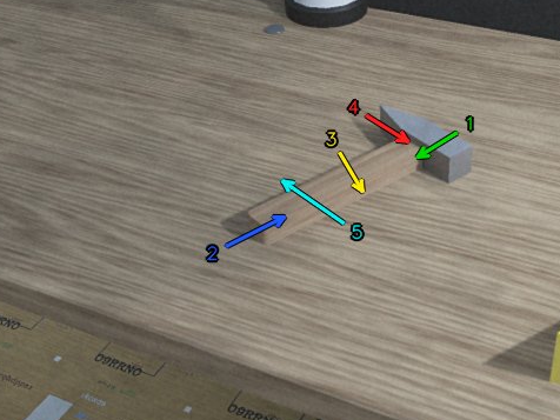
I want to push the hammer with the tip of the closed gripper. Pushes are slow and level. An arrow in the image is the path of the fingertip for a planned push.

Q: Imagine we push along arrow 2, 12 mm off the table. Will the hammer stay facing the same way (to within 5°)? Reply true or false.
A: true
